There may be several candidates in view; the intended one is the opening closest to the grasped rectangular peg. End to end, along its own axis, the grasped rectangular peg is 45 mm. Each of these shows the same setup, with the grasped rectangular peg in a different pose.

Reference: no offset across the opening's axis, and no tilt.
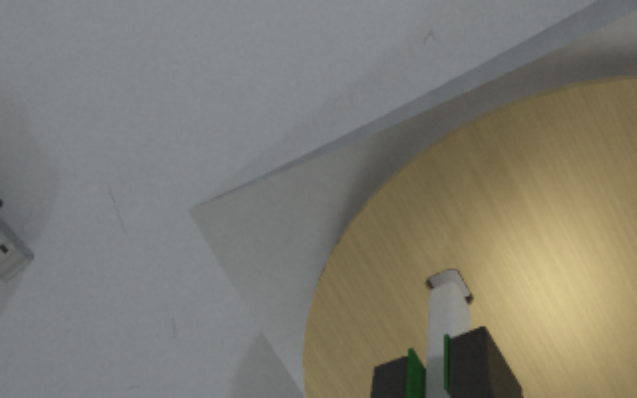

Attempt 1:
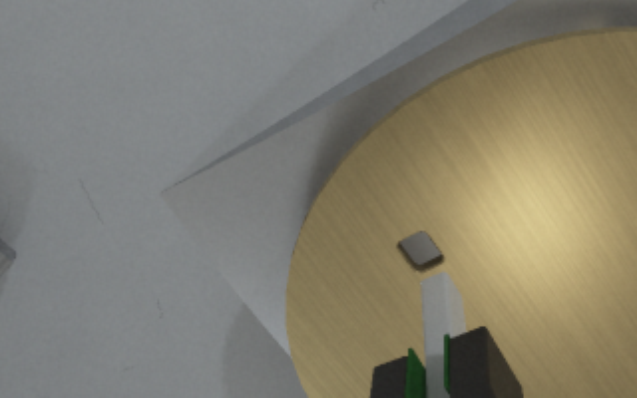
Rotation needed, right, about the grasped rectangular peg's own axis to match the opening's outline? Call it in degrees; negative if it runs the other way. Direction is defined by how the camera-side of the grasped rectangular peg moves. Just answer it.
-4.6
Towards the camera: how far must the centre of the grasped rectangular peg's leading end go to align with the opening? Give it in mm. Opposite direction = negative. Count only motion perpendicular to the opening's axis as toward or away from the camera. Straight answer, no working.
+2
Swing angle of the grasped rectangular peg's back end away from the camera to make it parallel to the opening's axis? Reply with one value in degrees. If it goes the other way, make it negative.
0.0
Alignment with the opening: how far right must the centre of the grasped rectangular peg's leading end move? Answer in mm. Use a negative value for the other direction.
-3
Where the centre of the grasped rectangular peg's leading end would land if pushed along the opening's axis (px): [438, 260]

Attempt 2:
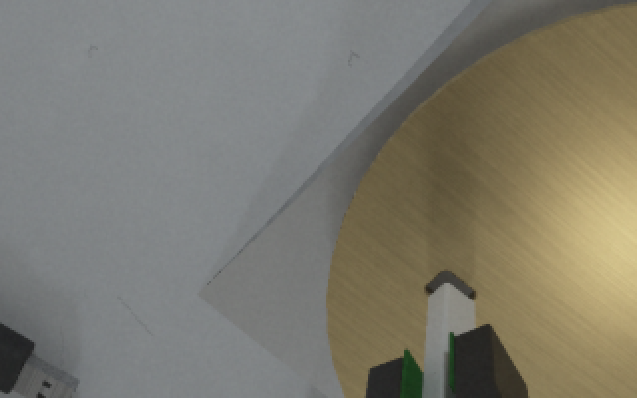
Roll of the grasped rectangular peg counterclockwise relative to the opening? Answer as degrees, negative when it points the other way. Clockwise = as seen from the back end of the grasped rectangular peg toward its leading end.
0.0
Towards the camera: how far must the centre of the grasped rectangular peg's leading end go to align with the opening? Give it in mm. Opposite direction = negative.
0
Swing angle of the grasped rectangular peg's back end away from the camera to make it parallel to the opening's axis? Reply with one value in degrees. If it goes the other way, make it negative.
0.0
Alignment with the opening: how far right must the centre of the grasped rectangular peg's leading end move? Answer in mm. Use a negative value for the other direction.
0
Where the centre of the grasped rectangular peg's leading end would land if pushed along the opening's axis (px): [451, 293]
